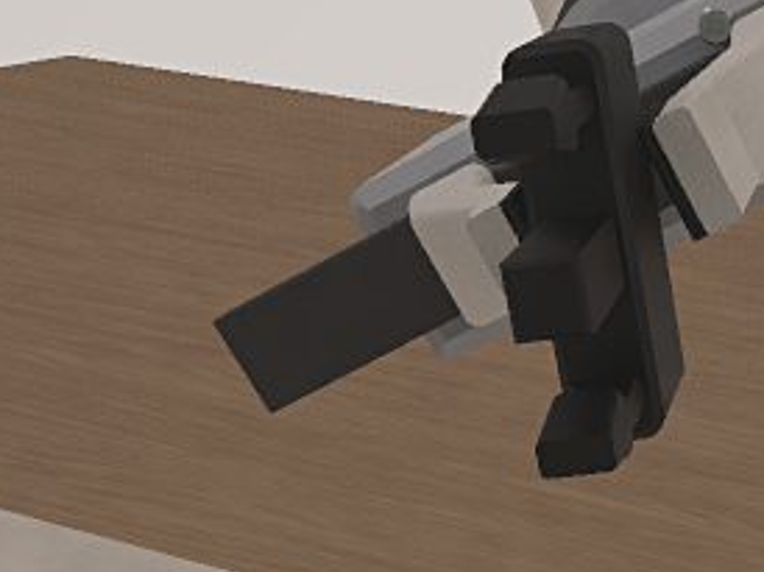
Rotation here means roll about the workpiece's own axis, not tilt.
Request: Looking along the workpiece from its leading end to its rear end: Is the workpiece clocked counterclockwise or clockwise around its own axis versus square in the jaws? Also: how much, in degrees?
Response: clockwise, 19 degrees

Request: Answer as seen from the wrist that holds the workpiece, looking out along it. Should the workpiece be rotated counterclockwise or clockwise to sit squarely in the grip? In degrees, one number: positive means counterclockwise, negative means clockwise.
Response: -19
